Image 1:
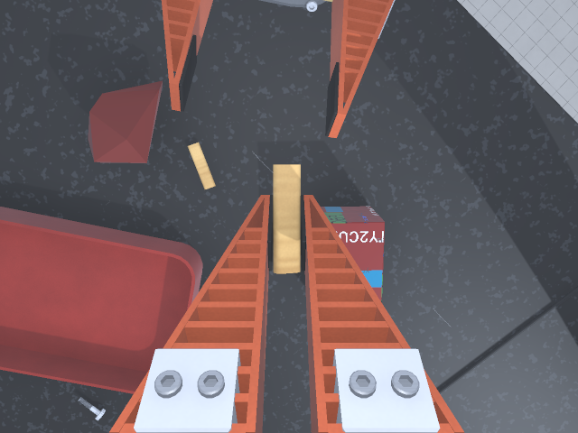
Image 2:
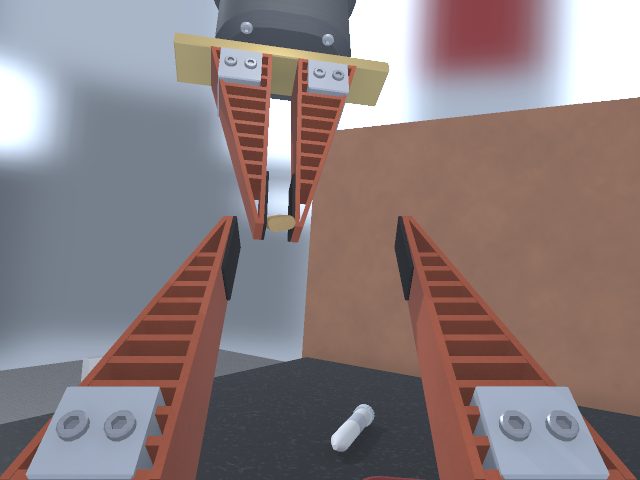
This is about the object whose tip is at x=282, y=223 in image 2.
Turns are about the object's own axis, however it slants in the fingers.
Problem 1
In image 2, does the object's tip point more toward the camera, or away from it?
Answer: toward
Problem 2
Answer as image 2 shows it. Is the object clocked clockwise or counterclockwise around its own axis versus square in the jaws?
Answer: counterclockwise
